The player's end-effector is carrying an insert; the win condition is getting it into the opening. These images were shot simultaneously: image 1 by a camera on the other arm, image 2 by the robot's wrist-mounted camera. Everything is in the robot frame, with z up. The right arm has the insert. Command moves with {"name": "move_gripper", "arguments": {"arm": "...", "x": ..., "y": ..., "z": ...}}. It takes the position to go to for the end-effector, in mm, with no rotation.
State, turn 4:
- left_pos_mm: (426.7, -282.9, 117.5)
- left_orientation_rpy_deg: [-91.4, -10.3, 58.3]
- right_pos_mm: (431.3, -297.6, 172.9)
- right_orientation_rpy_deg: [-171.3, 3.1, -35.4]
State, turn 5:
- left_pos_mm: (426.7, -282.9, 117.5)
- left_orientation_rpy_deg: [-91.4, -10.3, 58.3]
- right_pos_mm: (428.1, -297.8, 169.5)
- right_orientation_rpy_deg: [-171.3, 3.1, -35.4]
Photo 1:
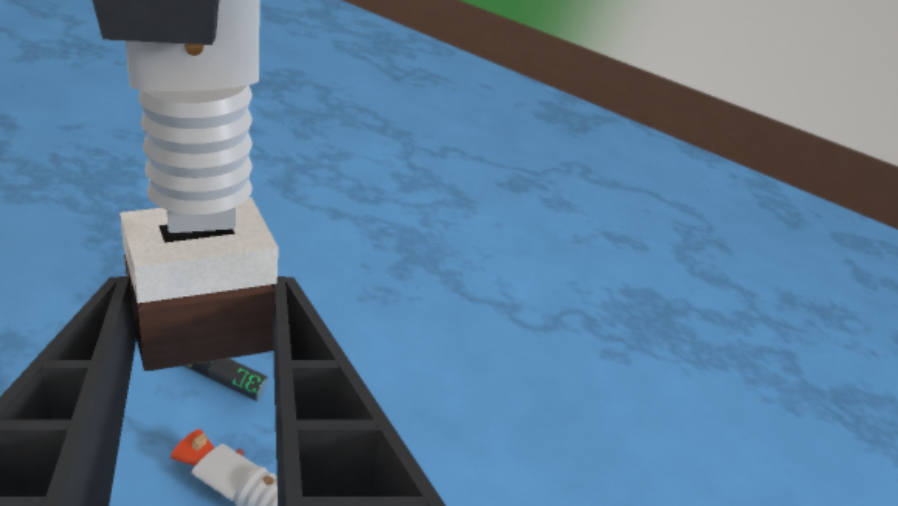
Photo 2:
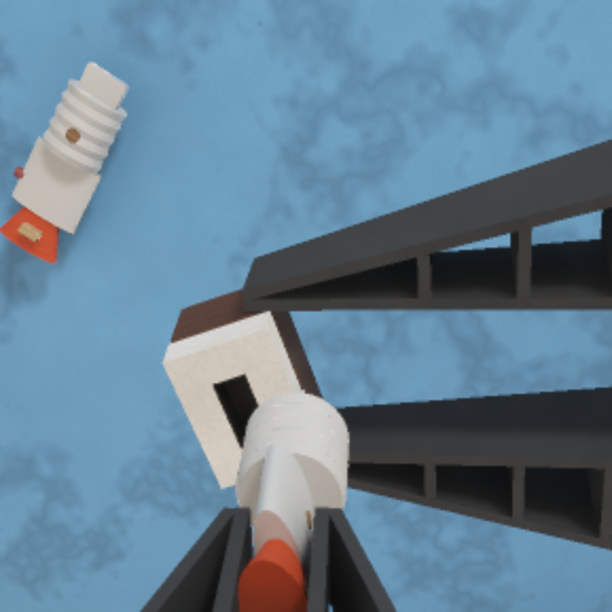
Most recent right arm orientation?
[-171.3, 3.1, -35.4]
